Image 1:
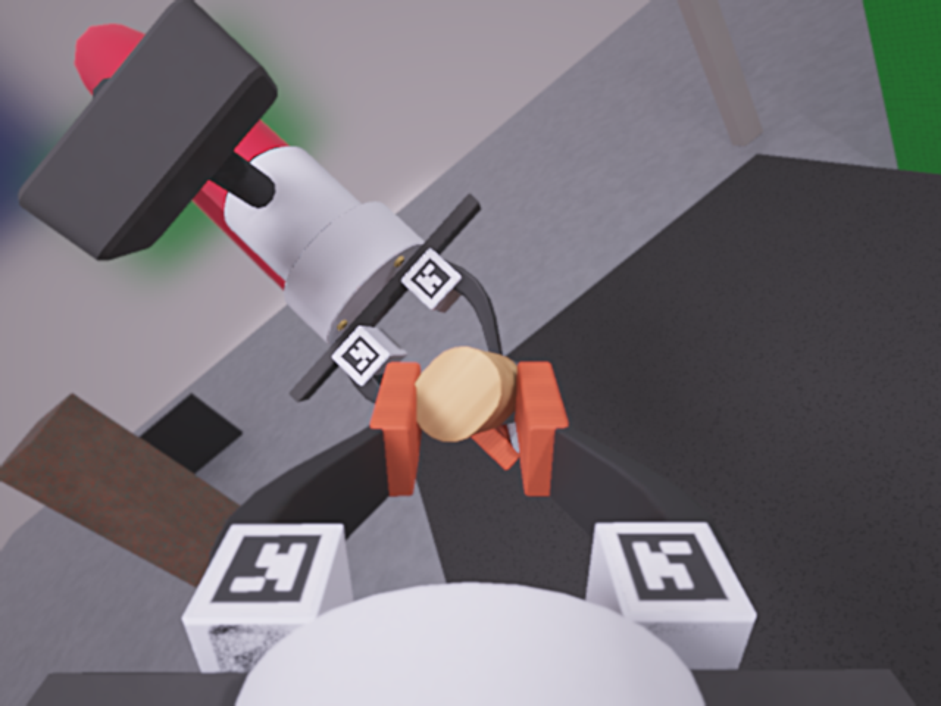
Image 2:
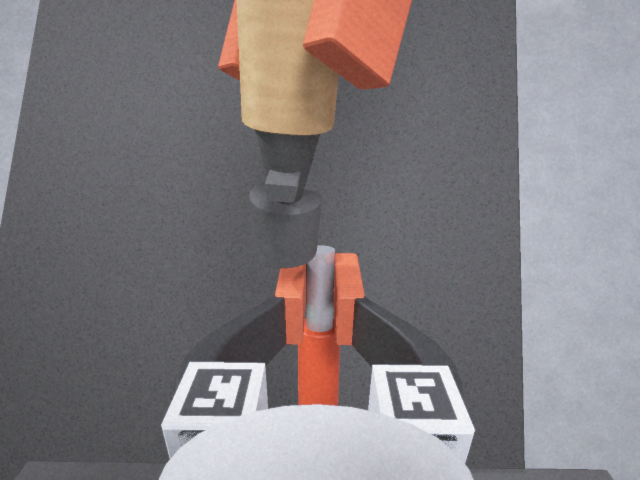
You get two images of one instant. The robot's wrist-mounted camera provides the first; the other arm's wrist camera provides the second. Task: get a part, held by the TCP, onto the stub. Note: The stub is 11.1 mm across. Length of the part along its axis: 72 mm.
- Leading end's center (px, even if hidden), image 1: x=515, y=391
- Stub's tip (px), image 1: x=526, y=441
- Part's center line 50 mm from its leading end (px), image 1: x=479, y=393
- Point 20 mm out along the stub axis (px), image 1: x=532, y=457
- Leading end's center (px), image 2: x=284, y=247
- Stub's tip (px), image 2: x=320, y=249
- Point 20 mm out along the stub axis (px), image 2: x=321, y=197
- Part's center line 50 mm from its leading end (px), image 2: x=289, y=90
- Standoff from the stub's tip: 6.0 mm
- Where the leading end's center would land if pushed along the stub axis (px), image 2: x=284, y=264
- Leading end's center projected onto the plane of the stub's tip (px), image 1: x=514, y=388
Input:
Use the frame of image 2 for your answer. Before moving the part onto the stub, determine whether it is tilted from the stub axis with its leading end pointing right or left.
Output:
Left
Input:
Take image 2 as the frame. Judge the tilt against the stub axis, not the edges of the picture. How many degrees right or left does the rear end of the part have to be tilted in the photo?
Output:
3.1° left.
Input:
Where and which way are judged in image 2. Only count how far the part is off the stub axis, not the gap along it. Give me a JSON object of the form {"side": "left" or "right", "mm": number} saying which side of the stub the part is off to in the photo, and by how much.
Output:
{"side": "left", "mm": 12.9}
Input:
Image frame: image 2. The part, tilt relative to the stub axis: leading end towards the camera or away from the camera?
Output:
Away
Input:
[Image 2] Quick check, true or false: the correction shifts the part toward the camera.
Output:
False
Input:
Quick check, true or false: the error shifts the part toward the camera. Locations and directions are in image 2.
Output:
True
